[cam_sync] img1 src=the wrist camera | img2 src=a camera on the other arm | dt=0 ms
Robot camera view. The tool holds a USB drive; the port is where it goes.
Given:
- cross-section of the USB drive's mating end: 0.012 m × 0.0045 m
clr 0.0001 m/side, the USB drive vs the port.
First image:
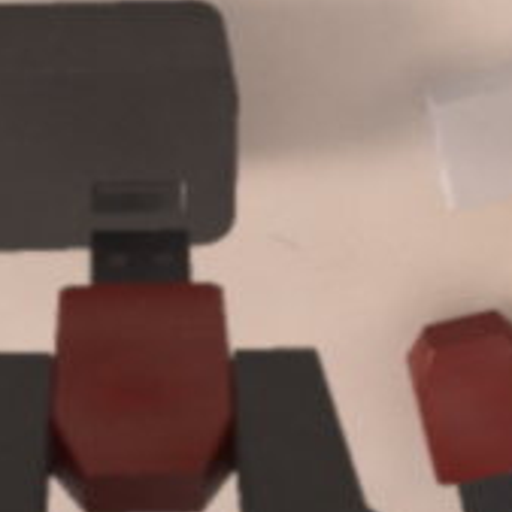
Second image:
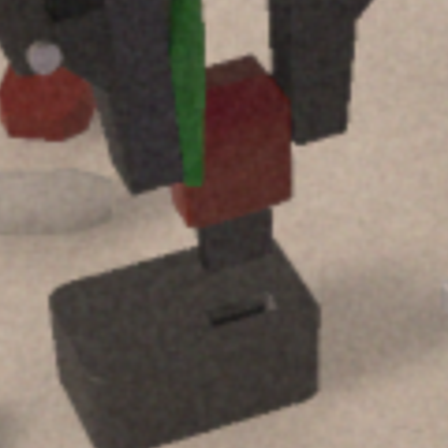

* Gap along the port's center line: 10.8 mm
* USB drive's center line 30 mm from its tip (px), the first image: (143, 436)
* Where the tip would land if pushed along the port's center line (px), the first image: (137, 190)
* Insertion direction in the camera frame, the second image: [0.01, 0.67, 0.75]
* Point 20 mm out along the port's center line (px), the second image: (236, 218)
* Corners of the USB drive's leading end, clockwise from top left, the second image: (197, 258), (263, 238), (274, 254), (207, 275)
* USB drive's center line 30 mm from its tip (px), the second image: (227, 111)
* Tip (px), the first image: (140, 243)
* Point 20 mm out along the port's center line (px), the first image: (142, 302)

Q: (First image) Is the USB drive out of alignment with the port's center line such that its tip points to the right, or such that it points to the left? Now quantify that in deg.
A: Right, 1 degree

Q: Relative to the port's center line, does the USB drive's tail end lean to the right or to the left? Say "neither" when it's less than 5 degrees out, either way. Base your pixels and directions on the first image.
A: neither
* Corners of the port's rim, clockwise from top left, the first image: (90, 183), (184, 180), (184, 211), (90, 214)
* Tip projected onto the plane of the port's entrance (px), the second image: (237, 305)
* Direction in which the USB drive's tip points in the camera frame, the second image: [0.02, 0.65, 0.76]
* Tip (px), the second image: (236, 256)

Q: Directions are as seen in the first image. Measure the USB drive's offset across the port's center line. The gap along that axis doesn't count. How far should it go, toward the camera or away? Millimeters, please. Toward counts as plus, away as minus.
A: -1.1 mm

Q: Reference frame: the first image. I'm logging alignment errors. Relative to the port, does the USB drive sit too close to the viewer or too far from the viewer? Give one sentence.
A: It sits too close to the viewer.
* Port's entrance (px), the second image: (240, 309)
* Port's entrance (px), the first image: (137, 197)
